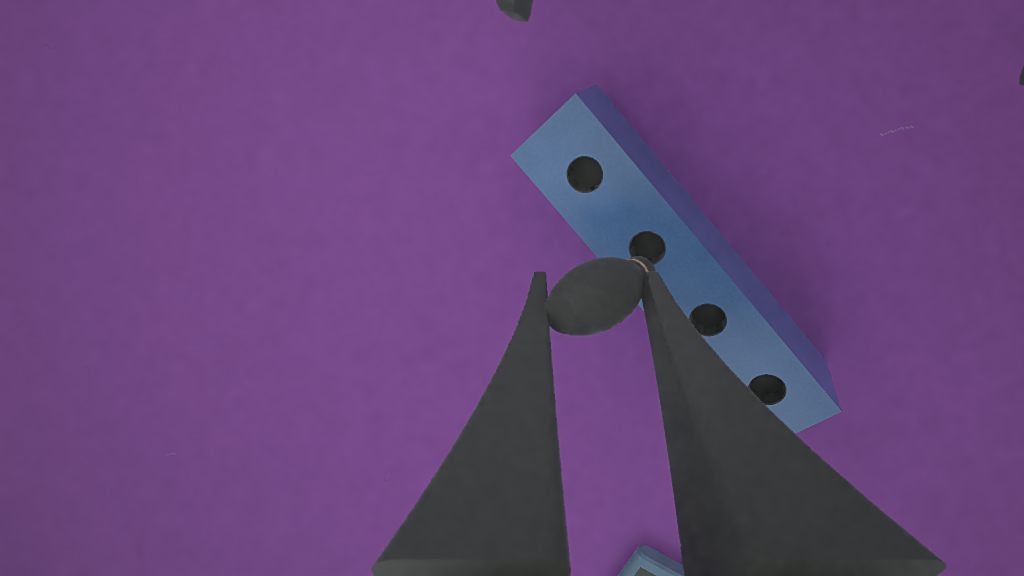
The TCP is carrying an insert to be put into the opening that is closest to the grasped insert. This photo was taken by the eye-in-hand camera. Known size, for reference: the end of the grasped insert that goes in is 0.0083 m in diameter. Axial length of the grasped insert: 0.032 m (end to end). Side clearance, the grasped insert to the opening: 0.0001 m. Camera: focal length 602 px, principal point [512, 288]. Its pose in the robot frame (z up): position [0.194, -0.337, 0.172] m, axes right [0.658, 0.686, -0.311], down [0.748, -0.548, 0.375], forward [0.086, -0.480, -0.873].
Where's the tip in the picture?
[640, 272]
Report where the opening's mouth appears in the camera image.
[647, 248]
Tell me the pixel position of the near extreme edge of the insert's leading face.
[645, 257]
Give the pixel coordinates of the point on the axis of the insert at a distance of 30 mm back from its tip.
[565, 311]
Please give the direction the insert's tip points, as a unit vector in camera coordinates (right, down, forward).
[0.65, -0.28, 0.70]
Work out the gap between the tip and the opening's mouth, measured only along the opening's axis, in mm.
11 mm
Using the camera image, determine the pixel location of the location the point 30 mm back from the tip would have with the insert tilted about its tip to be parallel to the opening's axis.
[621, 327]
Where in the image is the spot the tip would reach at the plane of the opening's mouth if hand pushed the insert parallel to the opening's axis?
[646, 256]
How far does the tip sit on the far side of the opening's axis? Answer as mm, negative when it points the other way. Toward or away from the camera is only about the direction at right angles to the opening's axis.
2
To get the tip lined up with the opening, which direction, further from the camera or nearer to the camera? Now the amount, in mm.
Nearer, 2 mm
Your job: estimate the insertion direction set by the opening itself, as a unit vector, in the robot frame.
[0.00, 0.00, -1.00]
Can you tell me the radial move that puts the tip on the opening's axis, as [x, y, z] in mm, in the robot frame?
[-1.6, 1.5, 0.0]
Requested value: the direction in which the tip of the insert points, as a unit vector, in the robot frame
[0.28, 0.26, -0.92]
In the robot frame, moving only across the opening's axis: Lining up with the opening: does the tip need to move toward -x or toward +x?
-x
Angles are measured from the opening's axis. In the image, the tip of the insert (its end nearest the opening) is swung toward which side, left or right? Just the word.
right
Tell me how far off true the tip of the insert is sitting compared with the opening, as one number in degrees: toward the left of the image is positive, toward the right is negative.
-22.3°
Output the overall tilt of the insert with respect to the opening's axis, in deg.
22.7°
